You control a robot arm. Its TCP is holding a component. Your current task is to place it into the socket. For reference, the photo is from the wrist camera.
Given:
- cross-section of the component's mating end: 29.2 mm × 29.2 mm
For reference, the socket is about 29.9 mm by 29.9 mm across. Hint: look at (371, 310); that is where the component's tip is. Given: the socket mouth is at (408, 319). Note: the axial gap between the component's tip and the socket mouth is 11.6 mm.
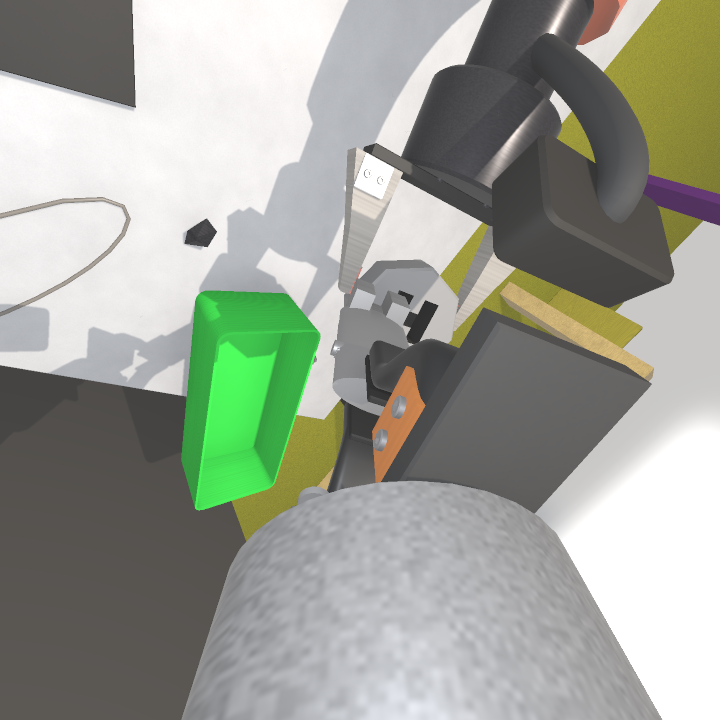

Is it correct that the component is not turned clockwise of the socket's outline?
Yes

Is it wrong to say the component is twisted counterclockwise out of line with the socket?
No
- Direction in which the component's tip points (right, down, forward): [-0.01, -0.46, 0.89]

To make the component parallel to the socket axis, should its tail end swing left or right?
Right

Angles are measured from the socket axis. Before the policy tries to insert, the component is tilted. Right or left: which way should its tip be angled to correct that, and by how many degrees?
Left, 13 degrees

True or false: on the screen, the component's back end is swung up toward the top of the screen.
True

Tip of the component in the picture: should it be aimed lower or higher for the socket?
higher
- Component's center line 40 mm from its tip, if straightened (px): (393, 340)

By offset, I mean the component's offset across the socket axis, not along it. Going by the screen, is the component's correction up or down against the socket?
The correction is down on the screen.

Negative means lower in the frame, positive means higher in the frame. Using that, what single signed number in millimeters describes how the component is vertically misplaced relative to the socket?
+13.3 mm
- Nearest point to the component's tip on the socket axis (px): (415, 326)

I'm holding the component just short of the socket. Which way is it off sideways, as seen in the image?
Left.
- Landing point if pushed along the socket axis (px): (366, 303)
